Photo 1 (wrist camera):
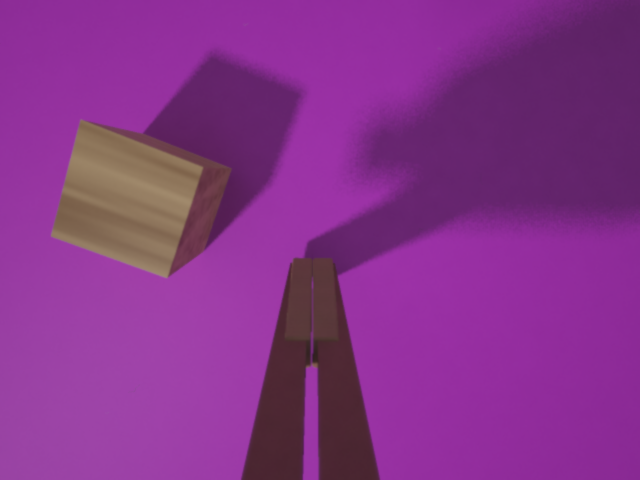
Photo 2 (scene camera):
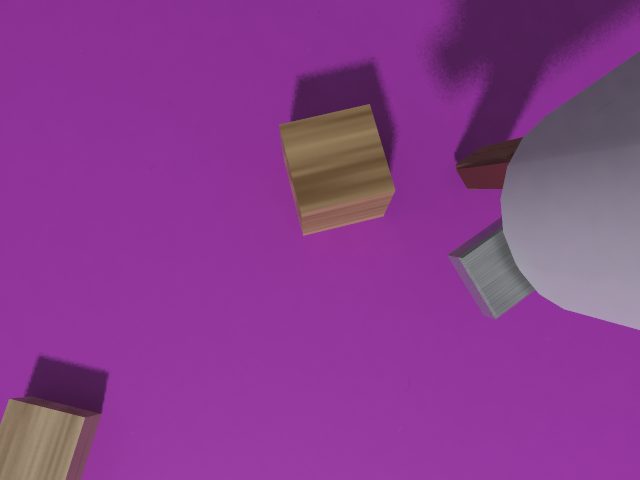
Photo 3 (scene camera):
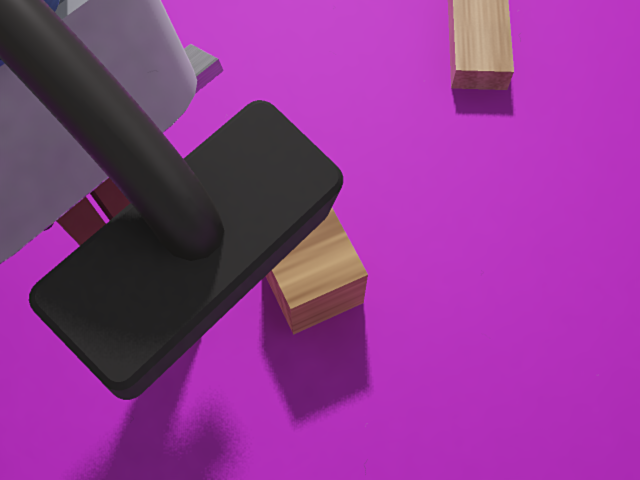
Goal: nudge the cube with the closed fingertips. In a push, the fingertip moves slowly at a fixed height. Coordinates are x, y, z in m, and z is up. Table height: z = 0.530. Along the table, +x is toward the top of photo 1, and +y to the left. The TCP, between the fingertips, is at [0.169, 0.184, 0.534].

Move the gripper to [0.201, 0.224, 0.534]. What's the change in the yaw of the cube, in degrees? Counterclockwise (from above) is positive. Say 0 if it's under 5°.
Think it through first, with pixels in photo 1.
The push goes from [312, 270] to [193, 176].
In photo 1, it goes mostly left.
The center of mass is at [153, 197]. Projected to the push's height, it's at [169, 195].
The push's line passes above the center of mass.
Pushing left, above the center of mass, turns it counterclockwise.
Answer: 18
